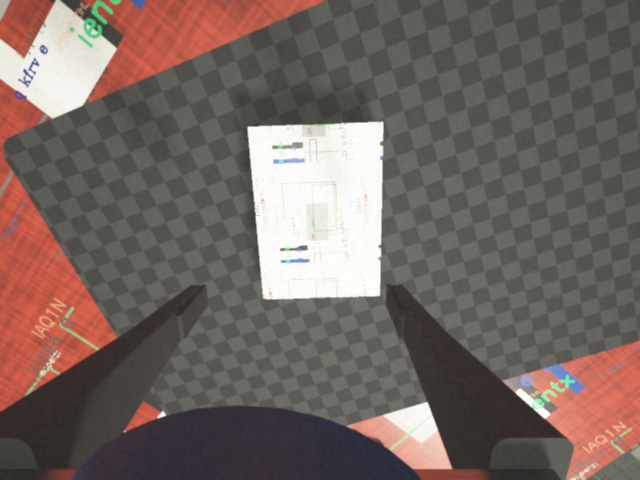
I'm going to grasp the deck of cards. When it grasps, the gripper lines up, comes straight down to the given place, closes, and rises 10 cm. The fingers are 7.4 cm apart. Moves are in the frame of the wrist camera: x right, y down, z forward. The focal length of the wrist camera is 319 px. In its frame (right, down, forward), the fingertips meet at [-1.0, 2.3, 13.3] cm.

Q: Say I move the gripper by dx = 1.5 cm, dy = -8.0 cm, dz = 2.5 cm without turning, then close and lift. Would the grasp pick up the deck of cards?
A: No.
